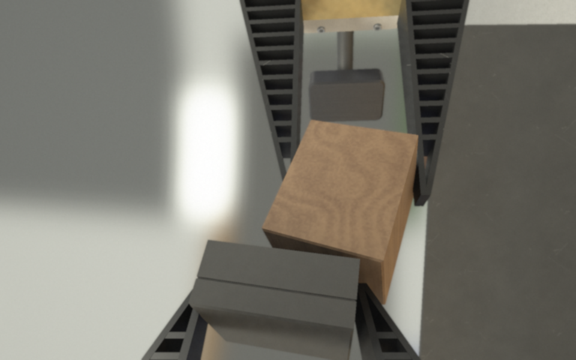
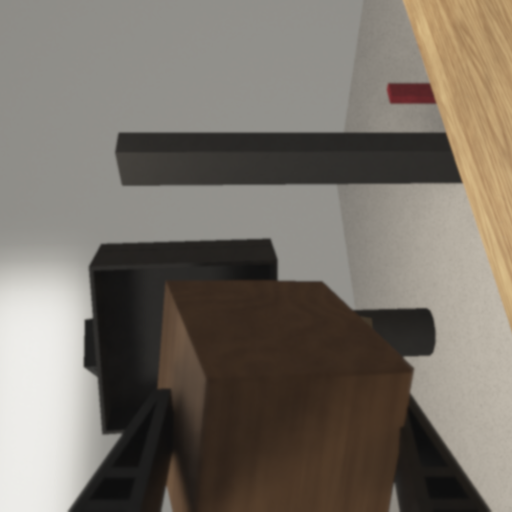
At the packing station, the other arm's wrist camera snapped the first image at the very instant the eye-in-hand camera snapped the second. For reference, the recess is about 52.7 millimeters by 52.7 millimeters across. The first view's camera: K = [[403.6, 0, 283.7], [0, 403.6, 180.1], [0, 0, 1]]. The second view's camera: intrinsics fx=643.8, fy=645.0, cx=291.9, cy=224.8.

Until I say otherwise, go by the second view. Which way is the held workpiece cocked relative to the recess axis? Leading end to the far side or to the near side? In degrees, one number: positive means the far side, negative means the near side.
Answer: -1
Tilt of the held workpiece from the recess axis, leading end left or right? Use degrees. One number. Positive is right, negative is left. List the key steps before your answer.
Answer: Leading end at [238, 353]
50 mm back along its center line: [291, 450]
If it were straight, that would be at [249, 453]
The difference has a component of 42.7 px right
At about 4.37 px/mm, that's 42.7 / 4.37 = 9.8 mm
Its tail end leans asin(9.8 / 50) = 11° that way, so its leading end points left
Answer: -11
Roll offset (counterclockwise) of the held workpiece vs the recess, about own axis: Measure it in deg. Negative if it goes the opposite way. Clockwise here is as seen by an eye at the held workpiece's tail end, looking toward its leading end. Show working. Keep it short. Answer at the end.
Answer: Across its leading end, its midline runs from [162, 356] to [309, 351]
Matched to the recess, that would run from [161, 365] to [310, 343]
So it's rolled about 7° clockwise
Answer: -7
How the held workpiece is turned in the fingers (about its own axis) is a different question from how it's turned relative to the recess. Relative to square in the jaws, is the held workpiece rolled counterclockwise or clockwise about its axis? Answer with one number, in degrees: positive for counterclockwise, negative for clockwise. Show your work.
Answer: Across its leading end, its midline runs from [162, 356] to [309, 351]
Square in the fingers, that would run from [161, 365] to [310, 343]
So it's rolled about 7° clockwise
Answer: -7
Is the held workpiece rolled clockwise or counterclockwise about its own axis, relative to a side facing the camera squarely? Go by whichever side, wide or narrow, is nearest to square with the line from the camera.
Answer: Clockwise
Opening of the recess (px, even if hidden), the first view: [288, 276]
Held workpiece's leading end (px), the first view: [326, 270]
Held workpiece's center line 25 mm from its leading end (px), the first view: [344, 218]
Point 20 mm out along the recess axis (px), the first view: [296, 232]
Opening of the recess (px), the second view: [188, 349]
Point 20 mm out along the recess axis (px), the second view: [186, 381]
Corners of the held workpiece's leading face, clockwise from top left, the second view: [167, 281], [318, 282], [300, 416], [156, 427]
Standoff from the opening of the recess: 4.9 mm
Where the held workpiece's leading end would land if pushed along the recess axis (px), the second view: [237, 346]
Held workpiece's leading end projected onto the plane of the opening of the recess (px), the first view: [325, 281]
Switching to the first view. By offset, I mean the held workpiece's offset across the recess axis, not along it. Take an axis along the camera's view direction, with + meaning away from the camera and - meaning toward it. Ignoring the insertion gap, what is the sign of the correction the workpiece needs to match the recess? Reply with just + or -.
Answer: +
